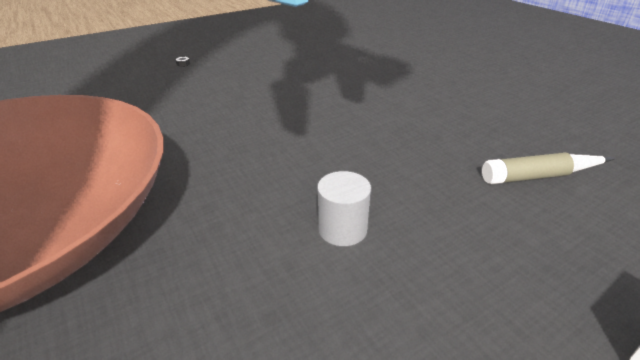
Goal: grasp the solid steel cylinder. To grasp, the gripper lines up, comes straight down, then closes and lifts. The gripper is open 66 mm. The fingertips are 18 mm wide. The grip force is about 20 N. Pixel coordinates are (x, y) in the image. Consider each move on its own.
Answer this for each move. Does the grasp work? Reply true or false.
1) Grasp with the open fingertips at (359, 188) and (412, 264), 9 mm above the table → false
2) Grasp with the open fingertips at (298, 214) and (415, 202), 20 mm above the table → true
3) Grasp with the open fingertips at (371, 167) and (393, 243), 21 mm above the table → false
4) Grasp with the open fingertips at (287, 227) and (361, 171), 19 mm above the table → true
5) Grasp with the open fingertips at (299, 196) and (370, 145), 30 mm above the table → false
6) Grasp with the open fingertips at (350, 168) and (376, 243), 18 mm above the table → true
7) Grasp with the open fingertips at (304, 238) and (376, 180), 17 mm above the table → true
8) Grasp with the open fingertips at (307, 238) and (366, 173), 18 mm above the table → true
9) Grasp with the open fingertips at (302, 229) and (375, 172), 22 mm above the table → true
